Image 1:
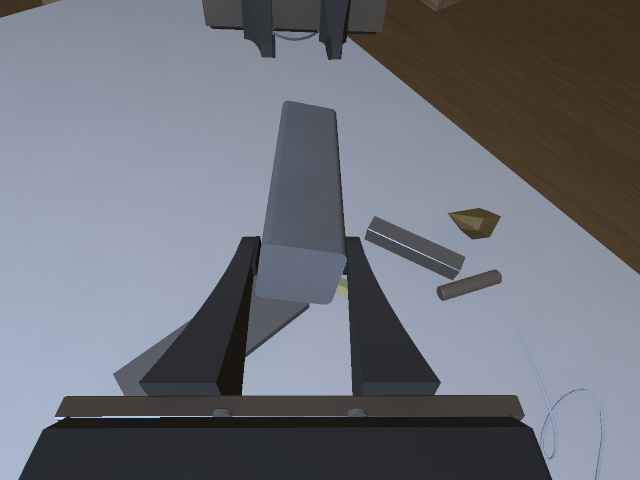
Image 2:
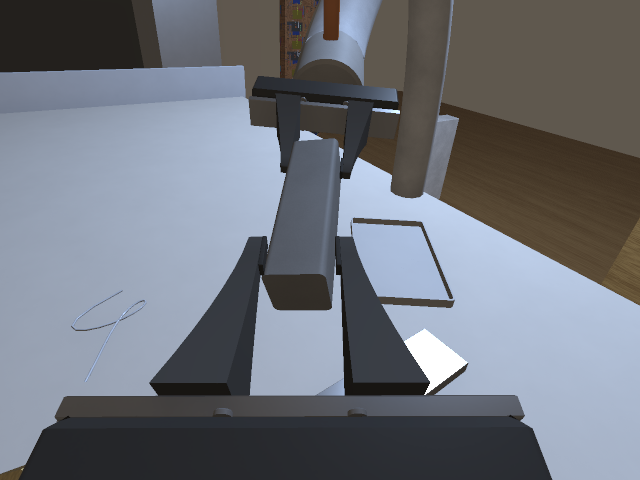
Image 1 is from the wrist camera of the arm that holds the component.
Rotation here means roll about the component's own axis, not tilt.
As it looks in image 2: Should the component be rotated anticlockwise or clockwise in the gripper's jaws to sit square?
Clockwise
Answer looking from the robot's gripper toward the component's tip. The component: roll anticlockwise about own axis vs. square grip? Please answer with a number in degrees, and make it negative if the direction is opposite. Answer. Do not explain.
-11.1
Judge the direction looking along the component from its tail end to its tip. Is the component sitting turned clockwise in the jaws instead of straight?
Yes
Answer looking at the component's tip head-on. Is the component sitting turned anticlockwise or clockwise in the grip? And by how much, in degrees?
Anticlockwise, 11.1°
